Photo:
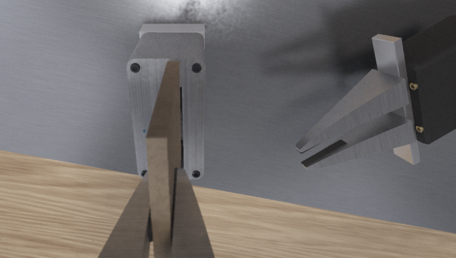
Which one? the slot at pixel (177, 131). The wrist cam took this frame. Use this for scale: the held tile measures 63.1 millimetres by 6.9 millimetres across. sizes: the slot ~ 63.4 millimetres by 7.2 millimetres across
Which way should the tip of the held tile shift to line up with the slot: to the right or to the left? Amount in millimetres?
3 mm right
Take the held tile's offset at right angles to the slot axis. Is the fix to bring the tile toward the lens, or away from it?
Away from the lens, 20 mm.
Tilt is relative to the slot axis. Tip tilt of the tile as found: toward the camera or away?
As found, the tip is tilted 5° away from the camera.
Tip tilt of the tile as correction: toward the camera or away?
As correction, the tip should be tilted 5° toward the camera.
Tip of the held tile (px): (174, 111)
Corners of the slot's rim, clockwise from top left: (170, 87), (182, 87), (183, 168), (173, 168)
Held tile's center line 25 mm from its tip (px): (172, 129)
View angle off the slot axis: 32°
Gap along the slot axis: 11 mm
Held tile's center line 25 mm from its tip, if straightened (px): (172, 133)
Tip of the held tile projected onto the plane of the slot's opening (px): (175, 103)
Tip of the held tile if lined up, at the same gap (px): (176, 140)
